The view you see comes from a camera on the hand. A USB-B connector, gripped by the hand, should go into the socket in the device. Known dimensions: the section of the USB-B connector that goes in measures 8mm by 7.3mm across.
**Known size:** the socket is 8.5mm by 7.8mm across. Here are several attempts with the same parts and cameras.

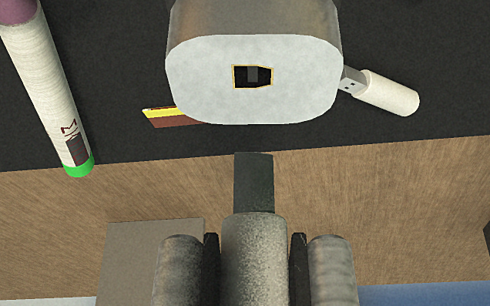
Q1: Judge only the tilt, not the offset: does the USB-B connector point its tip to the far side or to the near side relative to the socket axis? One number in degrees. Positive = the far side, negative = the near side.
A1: 0

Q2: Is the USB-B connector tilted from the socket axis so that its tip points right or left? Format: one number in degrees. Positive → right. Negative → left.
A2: 0

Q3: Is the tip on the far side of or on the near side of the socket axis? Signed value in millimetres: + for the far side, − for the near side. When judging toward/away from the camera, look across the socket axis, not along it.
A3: 0.2

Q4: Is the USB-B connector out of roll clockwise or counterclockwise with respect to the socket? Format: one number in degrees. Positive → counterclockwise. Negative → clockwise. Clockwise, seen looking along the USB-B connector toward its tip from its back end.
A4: 0
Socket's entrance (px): x=252, y=76
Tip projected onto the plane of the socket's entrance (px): x=253, y=77
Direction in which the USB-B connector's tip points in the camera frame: [-0.01, -0.84, 0.55]
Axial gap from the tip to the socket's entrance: 19.1 mm

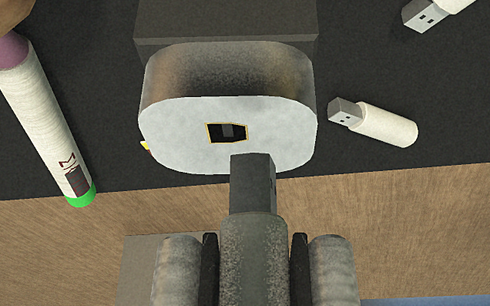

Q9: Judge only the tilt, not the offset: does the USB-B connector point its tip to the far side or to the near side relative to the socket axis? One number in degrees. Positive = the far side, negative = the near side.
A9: 0

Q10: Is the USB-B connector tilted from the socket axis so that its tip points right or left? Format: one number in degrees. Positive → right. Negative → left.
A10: 0

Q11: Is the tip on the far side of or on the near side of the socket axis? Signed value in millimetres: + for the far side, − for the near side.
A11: -5.6

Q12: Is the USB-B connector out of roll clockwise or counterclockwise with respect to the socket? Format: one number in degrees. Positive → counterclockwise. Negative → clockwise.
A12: 12
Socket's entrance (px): x=227, y=133
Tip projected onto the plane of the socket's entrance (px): x=254, y=120
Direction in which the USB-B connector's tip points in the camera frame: [-0.01, -0.83, 0.56]
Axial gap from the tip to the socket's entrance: 9.0 mm

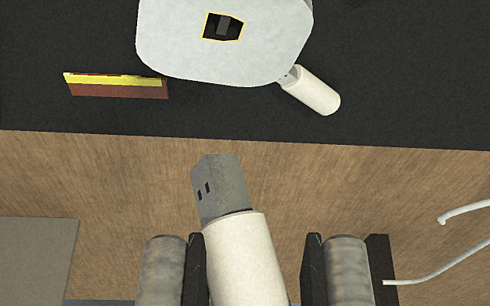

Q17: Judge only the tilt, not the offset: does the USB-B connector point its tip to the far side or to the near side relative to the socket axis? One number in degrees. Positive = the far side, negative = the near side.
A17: -4

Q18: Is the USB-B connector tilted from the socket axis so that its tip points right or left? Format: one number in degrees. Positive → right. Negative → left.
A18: -16

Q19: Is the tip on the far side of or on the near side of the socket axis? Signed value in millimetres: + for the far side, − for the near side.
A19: 4.4

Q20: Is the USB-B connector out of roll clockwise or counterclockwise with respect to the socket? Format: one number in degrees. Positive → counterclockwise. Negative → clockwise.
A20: -13
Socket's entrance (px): x=223, y=28
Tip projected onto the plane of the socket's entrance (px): x=220, y=41
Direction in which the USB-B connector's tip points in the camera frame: [-0.28, -0.84, 0.47]
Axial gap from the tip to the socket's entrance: 29.4 mm

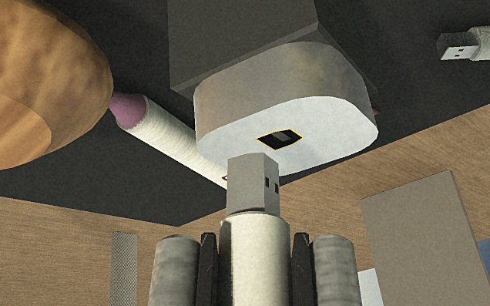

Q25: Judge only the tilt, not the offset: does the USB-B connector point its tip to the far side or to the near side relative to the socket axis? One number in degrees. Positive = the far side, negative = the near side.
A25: 3

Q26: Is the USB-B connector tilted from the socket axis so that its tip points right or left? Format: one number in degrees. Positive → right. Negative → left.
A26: 7

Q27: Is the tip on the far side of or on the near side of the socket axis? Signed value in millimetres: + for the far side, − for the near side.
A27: -11.7

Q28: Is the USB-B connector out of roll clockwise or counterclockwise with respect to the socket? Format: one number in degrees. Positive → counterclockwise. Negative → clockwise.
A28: 0
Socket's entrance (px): x=280, y=138
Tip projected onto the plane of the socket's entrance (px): x=249, y=119
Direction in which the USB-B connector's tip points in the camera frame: [0.00, -0.82, 0.57]
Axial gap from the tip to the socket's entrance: 9.2 mm

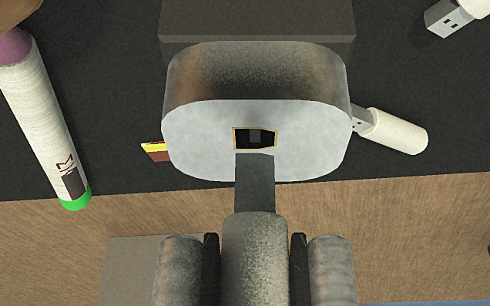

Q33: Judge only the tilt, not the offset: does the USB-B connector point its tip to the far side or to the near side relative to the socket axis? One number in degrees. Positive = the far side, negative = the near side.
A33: 0

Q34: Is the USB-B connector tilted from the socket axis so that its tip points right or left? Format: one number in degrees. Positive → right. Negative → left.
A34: 0

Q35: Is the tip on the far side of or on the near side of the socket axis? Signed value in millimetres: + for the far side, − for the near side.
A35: 0.0

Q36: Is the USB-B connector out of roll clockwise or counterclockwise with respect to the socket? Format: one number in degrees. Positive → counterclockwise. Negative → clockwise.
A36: 0
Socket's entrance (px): x=255, y=138
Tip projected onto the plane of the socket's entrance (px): x=255, y=138
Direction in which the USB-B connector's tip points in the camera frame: [0.00, -0.82, 0.57]
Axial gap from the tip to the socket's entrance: 4.9 mm

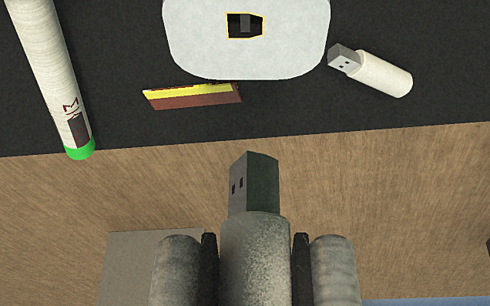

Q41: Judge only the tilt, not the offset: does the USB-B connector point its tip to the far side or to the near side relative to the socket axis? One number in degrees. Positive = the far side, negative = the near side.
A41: 0

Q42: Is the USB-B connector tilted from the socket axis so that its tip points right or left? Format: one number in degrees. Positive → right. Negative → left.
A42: 0

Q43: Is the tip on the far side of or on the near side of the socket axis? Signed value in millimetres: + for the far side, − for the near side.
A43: 3.0

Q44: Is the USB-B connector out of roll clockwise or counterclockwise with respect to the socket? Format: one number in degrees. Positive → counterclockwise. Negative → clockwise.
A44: -26
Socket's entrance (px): x=245, y=26
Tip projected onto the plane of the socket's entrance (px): x=255, y=34
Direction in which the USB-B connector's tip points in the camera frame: [0.00, -0.82, 0.57]
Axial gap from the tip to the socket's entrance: 31.9 mm

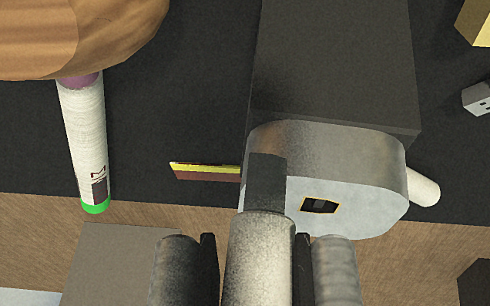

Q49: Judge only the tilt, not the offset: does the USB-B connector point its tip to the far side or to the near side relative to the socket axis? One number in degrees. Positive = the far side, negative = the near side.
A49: 1

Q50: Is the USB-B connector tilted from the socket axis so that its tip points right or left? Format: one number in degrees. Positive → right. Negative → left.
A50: -1

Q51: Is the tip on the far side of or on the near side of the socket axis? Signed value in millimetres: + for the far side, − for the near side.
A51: -21.3

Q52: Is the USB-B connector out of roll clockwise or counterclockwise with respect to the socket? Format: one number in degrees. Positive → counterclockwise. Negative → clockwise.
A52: 5
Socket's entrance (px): x=319, y=206
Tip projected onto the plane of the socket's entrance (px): x=268, y=161
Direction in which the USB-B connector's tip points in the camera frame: [0.09, -0.80, 0.59]
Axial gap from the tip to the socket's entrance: 0.2 mm

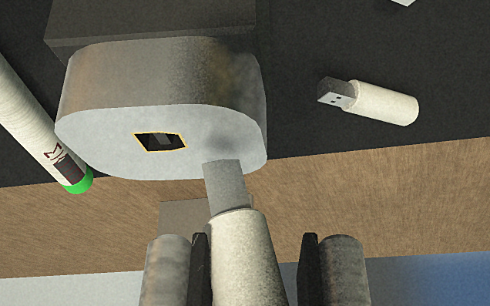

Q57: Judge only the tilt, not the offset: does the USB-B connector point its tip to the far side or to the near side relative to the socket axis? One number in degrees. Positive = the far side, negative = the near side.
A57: 14

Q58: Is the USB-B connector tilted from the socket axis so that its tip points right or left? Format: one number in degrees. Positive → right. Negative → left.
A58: -11

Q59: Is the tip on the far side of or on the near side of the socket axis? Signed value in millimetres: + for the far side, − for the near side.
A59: 6.1

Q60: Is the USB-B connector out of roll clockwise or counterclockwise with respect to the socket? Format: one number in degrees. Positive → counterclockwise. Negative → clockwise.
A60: -6
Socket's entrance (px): x=161, y=141
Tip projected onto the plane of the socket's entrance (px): x=221, y=156
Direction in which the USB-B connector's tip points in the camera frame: [-0.23, -0.71, 0.67]
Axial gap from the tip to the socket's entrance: 2.9 mm
